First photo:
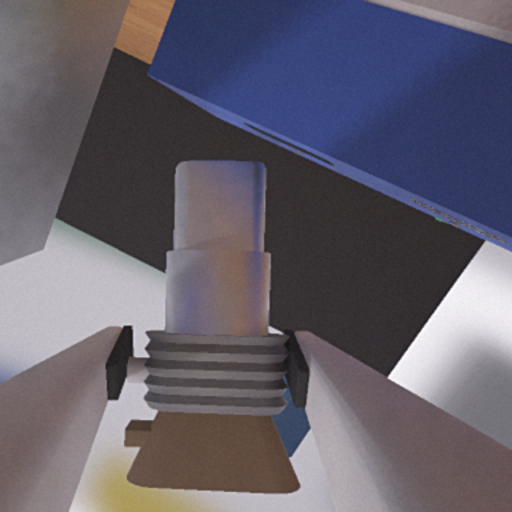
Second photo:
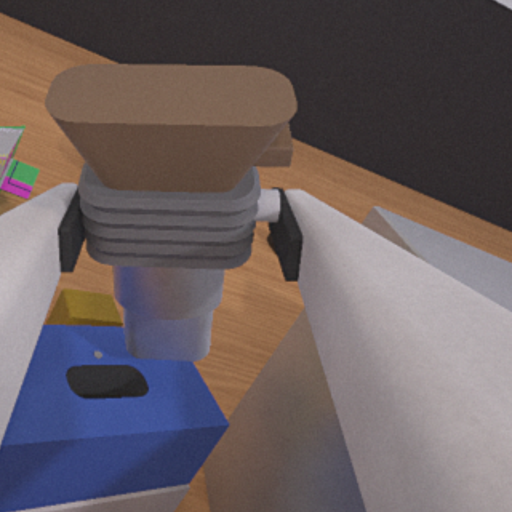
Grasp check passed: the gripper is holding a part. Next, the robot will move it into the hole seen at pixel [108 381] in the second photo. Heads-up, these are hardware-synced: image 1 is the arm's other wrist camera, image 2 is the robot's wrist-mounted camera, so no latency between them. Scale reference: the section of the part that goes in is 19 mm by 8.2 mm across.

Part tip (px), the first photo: [220, 166]
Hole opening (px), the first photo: [287, 143]
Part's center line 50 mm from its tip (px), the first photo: [214, 400]
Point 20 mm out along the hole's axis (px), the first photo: [240, 238]
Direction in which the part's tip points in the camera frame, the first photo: [0.02, -1.00, -0.04]
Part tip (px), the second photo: [167, 344]
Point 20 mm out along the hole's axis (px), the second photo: [146, 312]
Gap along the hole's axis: 9.3 mm
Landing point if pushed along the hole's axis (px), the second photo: [150, 373]
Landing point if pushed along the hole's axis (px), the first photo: [240, 123]
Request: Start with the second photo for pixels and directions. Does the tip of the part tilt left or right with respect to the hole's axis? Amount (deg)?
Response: Right, 17°
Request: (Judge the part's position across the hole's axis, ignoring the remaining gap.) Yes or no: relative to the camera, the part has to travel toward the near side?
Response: Yes
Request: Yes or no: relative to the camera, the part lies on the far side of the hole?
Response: Yes
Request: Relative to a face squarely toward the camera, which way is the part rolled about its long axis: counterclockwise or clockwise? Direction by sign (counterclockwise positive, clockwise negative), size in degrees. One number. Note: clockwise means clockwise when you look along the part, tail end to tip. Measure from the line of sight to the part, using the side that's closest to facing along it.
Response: -2
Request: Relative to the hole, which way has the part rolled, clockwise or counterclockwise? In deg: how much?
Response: Clockwise, 26°
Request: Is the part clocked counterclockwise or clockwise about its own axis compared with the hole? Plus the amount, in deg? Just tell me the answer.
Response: Clockwise, 26°
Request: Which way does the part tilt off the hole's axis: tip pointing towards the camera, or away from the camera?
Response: Away
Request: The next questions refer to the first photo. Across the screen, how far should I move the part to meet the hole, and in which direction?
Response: 10.2 mm to the right
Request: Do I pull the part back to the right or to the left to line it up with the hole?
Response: right
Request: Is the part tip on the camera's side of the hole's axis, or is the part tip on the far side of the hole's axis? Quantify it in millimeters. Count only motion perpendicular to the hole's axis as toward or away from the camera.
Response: Far side, 6.6 mm
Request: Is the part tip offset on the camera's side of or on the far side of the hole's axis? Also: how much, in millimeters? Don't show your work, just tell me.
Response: Far side, 6.6 mm
